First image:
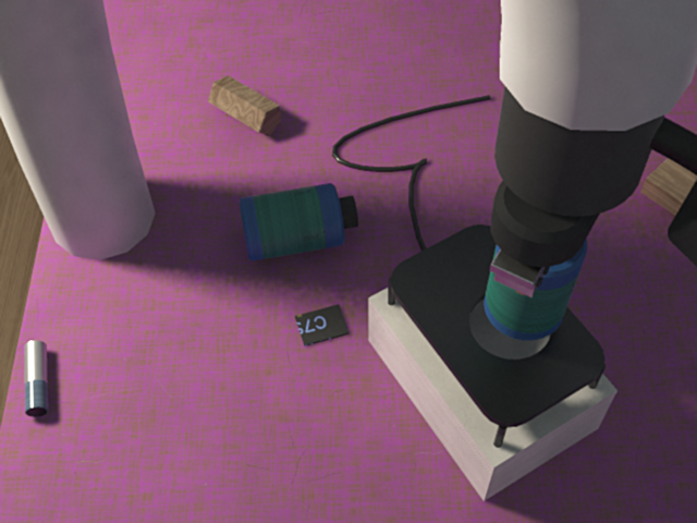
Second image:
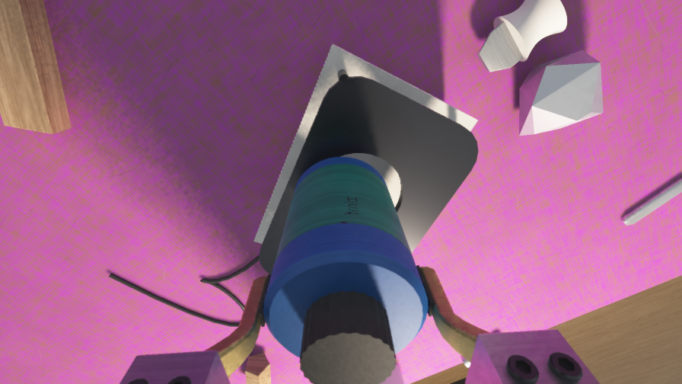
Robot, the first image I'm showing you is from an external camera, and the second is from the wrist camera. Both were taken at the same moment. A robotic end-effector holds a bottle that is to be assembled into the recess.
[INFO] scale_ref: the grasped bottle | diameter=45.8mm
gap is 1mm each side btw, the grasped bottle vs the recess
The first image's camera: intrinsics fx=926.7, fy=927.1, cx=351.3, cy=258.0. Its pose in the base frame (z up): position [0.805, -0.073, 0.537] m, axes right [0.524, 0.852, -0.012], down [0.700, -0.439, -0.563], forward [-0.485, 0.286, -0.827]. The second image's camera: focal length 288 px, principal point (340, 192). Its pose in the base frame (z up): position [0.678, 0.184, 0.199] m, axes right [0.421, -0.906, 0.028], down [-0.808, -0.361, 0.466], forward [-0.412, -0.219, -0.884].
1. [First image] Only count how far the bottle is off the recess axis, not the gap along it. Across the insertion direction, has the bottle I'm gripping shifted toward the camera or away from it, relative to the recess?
It has shifted away from the camera.
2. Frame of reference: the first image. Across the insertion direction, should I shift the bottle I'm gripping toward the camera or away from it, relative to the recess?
I should shift it toward the camera.
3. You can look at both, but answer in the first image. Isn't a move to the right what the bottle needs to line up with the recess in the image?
No
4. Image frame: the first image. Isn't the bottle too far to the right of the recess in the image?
Yes
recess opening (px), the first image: (510, 322)
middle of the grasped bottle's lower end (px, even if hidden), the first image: (523, 307)
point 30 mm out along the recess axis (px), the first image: (517, 295)
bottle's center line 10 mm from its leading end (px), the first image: (526, 298)
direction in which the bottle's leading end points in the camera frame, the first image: [0.00, 0.57, 0.83]
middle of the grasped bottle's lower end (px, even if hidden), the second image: (341, 199)
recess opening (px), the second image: (357, 196)
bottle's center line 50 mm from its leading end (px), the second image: (344, 272)
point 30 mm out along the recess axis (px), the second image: (362, 230)
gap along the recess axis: 8 mm
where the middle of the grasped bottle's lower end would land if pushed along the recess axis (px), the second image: (340, 192)
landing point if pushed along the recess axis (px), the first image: (521, 315)
